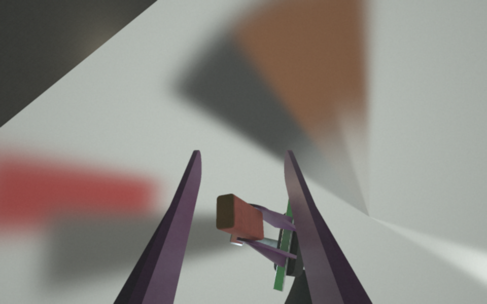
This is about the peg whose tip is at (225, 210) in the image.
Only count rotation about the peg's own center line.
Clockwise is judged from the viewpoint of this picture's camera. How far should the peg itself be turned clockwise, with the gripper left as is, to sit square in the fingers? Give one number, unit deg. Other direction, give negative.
16
